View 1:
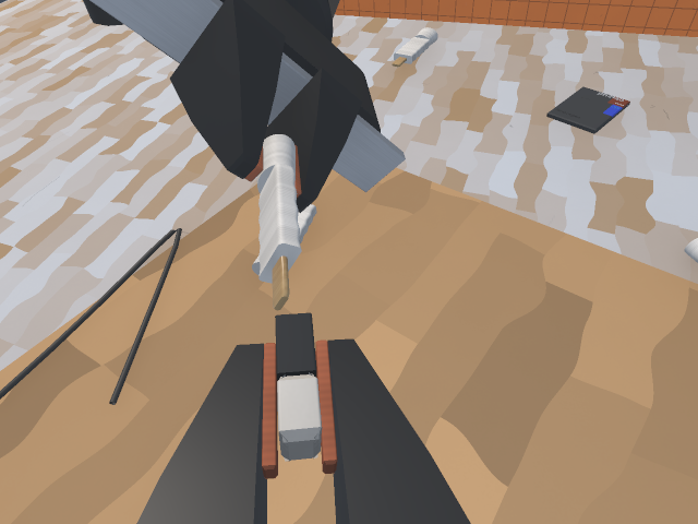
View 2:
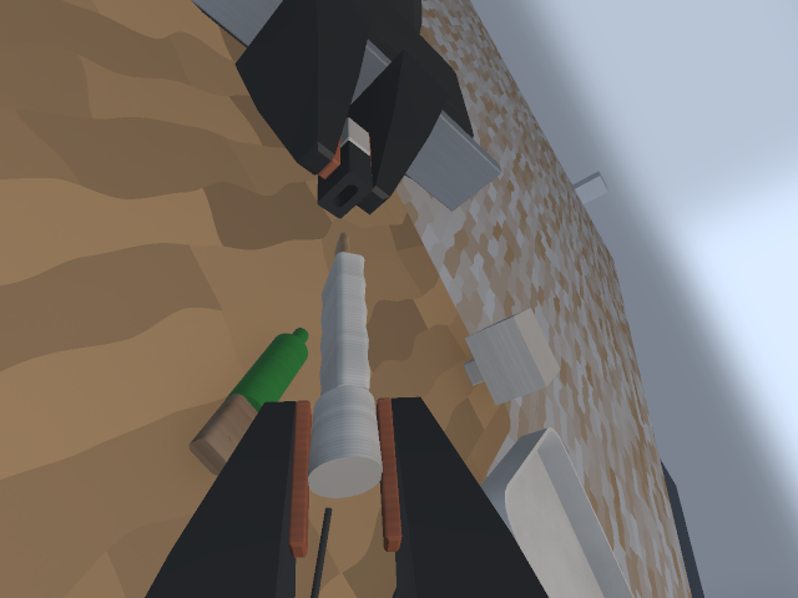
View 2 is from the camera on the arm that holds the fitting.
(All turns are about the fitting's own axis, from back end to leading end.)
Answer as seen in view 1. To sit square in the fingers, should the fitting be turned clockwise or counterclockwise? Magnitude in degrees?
16° clockwise
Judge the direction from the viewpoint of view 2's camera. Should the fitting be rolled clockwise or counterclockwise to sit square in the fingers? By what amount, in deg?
16° counterclockwise
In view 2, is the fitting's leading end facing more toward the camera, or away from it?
away
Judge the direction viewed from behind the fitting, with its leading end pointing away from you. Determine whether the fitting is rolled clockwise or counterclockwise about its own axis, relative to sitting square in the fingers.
clockwise
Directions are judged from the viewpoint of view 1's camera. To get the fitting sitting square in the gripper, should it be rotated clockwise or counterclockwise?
clockwise
